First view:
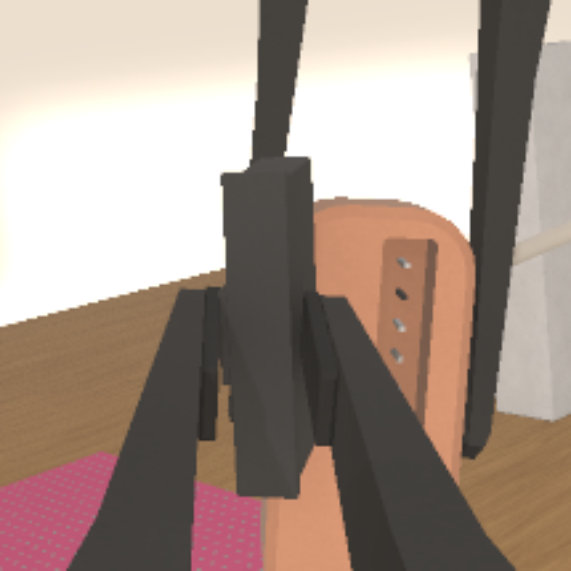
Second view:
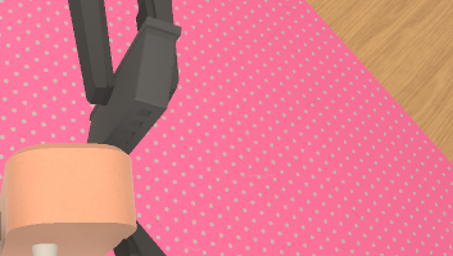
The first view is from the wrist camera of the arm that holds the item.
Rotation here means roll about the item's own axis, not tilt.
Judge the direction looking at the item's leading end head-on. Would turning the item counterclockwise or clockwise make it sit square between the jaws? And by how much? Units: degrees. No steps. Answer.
Counterclockwise, 6 degrees

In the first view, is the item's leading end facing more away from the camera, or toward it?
Away

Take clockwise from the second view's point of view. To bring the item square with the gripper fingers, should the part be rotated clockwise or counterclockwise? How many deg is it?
Counterclockwise, 6 degrees

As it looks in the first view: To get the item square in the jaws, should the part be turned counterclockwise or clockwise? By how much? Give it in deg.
Clockwise, 6 degrees

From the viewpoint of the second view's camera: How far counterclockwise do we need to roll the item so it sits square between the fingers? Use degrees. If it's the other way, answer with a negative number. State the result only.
6
